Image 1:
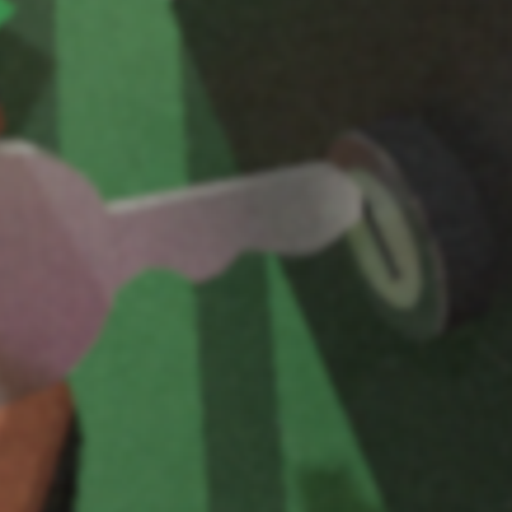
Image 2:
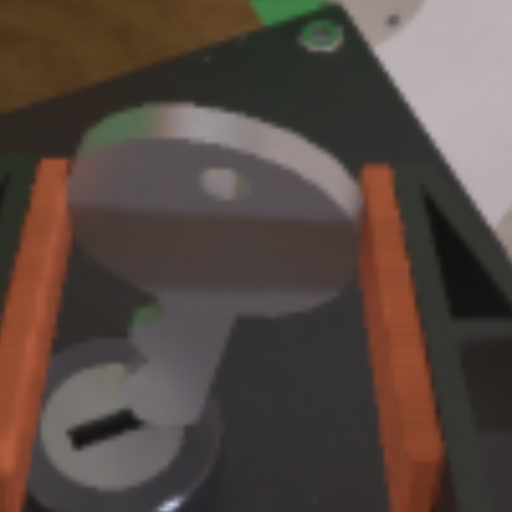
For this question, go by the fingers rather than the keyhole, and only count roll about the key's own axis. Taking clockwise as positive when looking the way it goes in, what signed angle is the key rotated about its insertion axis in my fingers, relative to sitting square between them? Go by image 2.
11°
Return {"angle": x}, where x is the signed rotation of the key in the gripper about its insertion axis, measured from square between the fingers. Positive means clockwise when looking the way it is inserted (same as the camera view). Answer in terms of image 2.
{"angle": 11}
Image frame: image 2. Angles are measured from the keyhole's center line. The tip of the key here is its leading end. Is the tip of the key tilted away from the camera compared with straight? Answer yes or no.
yes
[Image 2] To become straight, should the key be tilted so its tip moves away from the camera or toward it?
It should be tilted so its tip moves toward the camera.
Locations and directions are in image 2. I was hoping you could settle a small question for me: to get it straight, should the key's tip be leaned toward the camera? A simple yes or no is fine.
Yes
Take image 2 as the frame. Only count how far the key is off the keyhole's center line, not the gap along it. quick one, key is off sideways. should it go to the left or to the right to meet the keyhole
to the left
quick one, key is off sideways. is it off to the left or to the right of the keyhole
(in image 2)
to the right
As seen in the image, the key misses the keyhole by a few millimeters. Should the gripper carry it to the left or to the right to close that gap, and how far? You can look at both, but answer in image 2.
To the left, 4 mm
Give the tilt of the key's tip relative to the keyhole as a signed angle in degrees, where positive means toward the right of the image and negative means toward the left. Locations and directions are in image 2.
-10°
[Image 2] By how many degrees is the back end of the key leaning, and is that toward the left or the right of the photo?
10°, toward the right.
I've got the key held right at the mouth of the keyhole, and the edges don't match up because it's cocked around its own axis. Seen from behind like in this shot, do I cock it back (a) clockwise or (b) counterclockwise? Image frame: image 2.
b
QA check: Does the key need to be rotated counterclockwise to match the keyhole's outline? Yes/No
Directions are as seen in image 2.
Yes
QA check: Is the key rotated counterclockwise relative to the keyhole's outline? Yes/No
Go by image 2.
No
